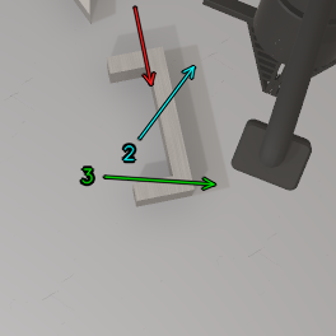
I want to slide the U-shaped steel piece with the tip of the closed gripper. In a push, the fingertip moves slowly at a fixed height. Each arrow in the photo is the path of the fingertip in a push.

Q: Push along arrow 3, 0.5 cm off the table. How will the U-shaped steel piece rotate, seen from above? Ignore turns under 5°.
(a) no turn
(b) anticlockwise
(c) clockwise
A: b
